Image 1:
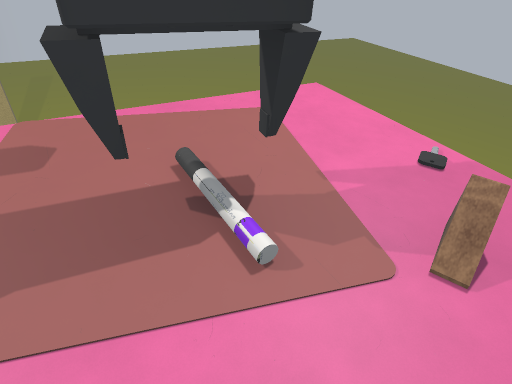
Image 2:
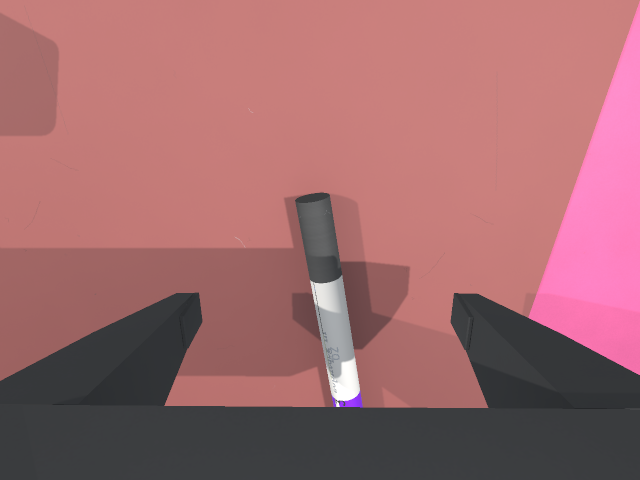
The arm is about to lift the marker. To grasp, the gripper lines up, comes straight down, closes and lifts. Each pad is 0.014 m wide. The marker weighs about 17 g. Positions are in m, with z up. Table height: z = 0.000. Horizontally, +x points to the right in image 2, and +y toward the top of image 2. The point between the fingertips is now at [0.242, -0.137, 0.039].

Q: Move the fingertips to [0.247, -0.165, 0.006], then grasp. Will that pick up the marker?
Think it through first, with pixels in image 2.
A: Open fingertips: [233, 324] and [436, 324]
Their height above the table: 0.006 m
Way in: clear.
The fingers overlap it by 0.010 m from their tips.
Width at the pads: 0.017 m
Once gripped, the pads press on it head-on.
Weight: about 17 g
Center of mass: [334, 327], 0.000 m horizontally from the middle of where it's gripped
The pads can hold that.
Answer: Yes.
